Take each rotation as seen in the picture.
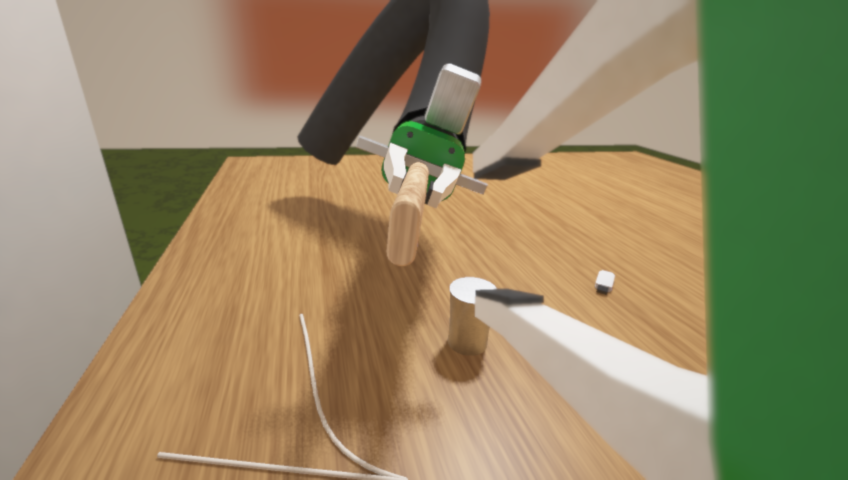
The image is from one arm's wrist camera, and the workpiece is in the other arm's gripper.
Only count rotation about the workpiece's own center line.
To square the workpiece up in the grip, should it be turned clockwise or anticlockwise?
Clockwise
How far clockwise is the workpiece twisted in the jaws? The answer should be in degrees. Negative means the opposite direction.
-14
